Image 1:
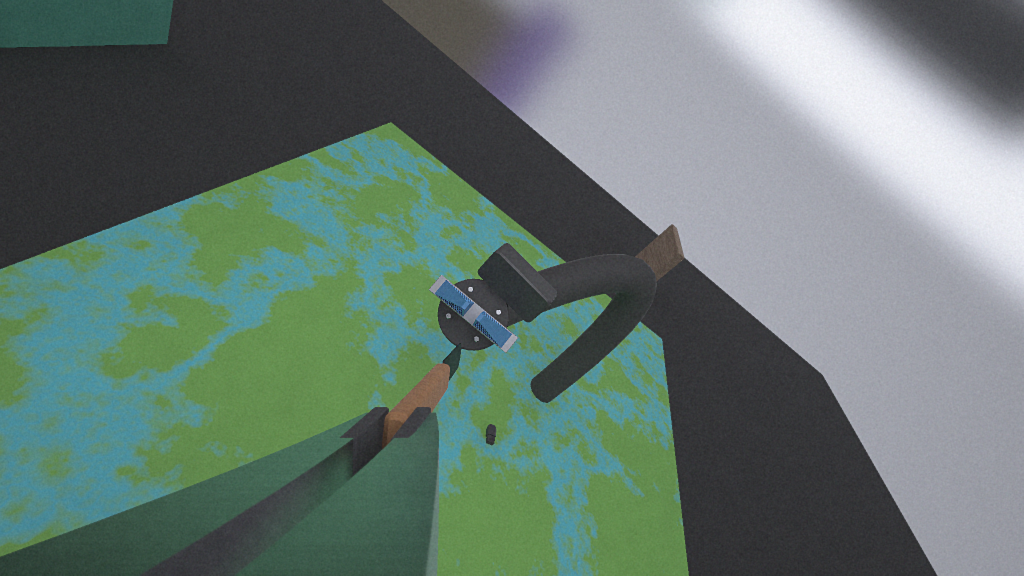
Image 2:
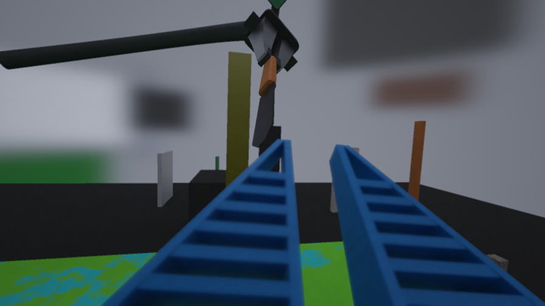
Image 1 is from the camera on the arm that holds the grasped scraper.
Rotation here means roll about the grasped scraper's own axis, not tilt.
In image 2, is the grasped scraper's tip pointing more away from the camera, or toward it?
Toward
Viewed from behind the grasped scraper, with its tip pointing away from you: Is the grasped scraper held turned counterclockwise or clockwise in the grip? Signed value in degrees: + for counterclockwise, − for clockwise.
-7
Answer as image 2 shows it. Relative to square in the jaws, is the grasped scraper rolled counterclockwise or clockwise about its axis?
Counterclockwise
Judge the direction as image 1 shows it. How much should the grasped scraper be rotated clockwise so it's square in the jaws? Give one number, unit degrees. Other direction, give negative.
-7
